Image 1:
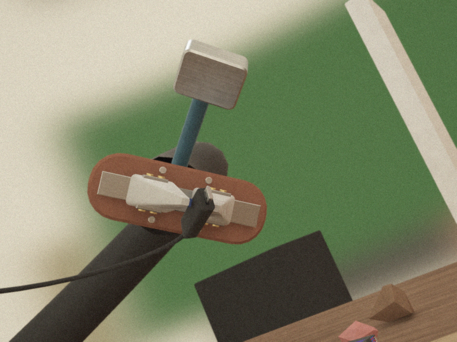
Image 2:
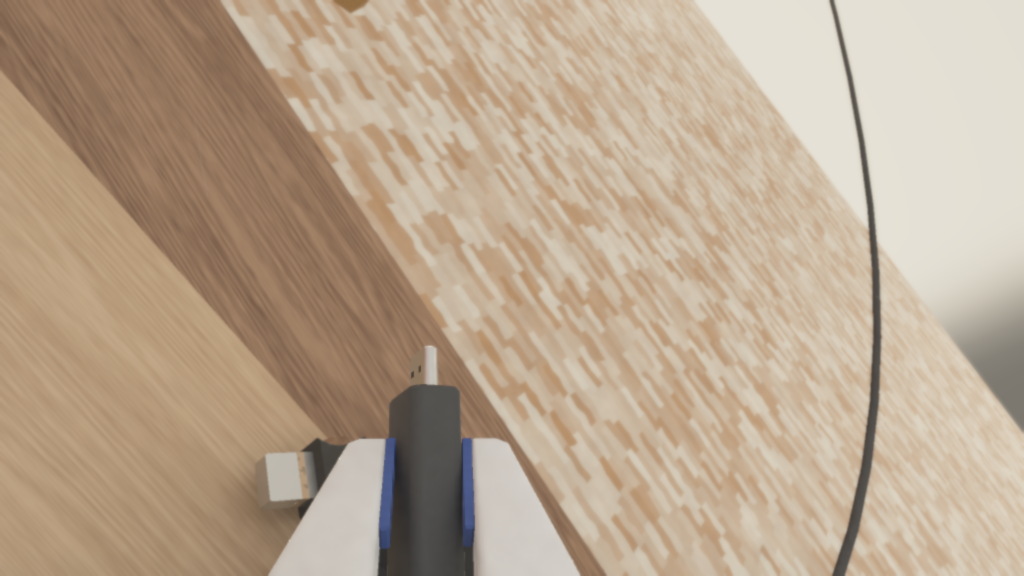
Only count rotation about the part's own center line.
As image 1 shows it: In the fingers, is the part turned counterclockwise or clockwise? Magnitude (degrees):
counterclockwise, 19°
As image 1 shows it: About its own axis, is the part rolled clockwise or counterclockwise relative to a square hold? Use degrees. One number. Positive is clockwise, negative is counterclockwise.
-19
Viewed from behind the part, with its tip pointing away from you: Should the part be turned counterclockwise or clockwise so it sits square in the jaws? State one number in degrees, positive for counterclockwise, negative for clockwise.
+19
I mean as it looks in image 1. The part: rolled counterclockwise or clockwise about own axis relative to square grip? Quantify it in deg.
counterclockwise, 19°
